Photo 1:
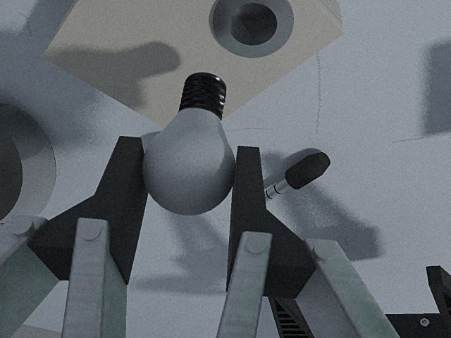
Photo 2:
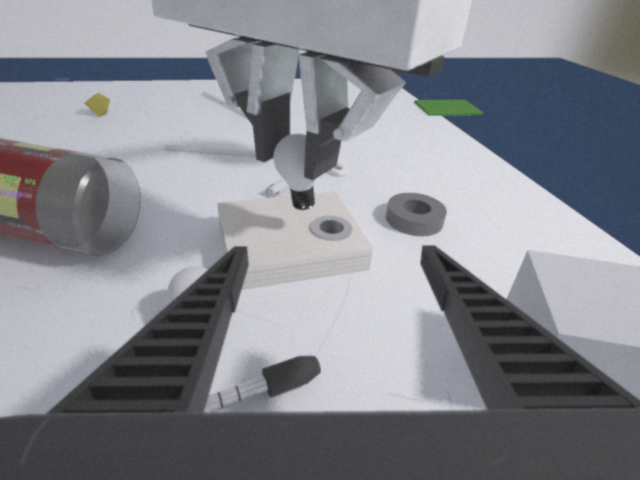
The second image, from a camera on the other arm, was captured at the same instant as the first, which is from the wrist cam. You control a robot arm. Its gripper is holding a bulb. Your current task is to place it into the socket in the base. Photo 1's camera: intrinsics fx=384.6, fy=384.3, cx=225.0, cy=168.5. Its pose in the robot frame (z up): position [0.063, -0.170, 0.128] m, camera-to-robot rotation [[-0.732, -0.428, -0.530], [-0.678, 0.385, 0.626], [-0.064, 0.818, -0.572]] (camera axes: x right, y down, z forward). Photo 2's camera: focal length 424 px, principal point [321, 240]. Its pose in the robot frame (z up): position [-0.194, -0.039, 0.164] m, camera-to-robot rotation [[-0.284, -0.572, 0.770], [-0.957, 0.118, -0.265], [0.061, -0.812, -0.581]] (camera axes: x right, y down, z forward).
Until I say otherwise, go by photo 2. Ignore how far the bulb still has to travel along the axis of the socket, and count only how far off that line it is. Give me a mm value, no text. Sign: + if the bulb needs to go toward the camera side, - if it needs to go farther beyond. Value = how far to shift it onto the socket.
-3
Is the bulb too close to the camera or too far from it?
Too close
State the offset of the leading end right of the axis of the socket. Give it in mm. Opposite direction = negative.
-18
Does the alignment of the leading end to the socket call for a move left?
no
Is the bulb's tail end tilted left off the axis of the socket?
yes
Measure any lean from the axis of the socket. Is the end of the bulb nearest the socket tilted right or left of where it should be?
right
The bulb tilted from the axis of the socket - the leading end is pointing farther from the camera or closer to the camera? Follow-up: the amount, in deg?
farther, 5 degrees
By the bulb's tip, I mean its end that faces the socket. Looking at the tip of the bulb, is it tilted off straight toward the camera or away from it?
Away
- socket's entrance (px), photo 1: [252, 25]
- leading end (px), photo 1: [206, 85]
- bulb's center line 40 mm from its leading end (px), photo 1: [183, 199]
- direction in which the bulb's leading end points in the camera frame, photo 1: [0.13, -0.89, 0.44]
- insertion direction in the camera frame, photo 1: [0.06, -0.82, 0.57]
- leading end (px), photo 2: [303, 204]
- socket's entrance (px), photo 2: [331, 226]
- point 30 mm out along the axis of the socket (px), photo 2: [335, 183]
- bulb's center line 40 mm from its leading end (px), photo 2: [296, 142]
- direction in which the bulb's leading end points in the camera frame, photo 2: [0.07, 0.76, 0.65]
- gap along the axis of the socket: 17 mm
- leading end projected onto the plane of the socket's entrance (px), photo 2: [302, 227]
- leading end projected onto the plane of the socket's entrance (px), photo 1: [210, 52]
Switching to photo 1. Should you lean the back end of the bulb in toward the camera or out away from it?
toward
